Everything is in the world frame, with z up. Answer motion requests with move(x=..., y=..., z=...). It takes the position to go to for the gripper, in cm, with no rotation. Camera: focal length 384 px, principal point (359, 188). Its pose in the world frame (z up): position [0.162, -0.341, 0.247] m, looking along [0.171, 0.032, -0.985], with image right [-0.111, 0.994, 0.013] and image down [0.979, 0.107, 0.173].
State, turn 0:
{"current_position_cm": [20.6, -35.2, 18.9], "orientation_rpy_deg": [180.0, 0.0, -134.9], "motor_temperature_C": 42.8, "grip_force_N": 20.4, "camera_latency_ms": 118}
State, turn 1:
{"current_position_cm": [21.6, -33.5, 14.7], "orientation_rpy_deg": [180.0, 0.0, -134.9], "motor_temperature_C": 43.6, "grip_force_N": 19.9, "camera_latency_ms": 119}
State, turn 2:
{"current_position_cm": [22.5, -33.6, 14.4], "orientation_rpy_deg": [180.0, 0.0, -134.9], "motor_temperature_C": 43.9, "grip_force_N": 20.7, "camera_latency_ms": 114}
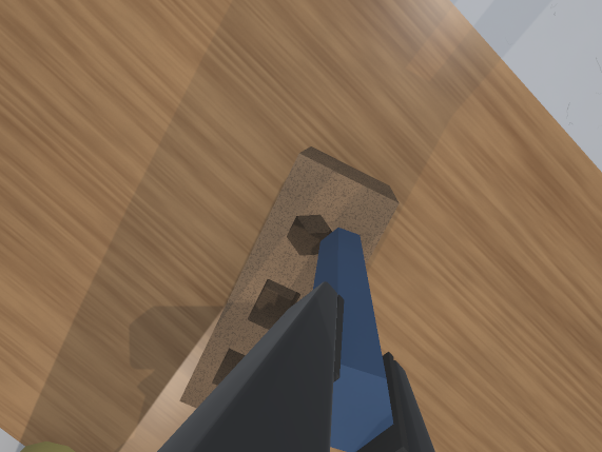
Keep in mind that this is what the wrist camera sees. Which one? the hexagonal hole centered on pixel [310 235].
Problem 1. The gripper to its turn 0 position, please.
move(x=20.6, y=-35.2, z=18.9)

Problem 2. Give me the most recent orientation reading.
[180.0, 0.0, -134.9]
